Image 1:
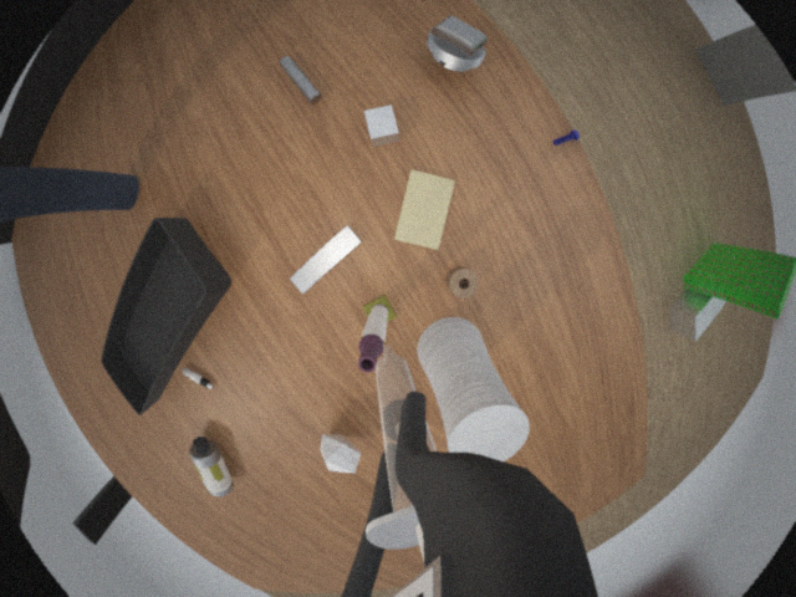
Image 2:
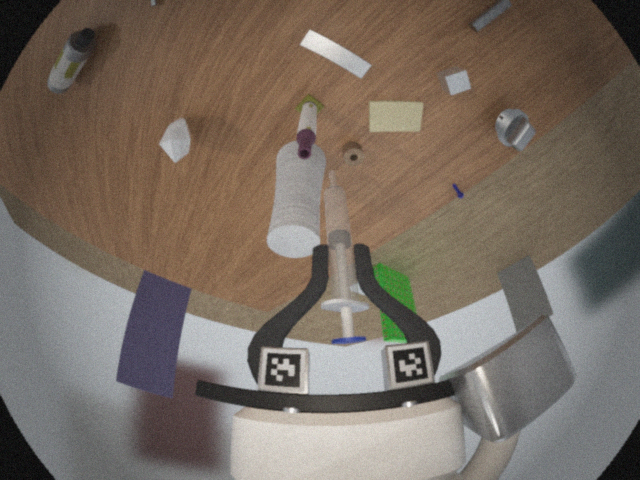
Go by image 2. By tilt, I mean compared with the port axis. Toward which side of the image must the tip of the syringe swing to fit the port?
Right
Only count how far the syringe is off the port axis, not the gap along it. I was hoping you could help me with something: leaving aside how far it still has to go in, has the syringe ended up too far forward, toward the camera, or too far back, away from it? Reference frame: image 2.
back
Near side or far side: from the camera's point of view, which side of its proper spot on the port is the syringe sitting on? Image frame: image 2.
Far side
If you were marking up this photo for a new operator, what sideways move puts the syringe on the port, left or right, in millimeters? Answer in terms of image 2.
Left, 18.0 mm
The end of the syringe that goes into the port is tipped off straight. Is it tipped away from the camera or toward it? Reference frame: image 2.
toward
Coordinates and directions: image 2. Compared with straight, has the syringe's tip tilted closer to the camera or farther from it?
Closer to the camera.
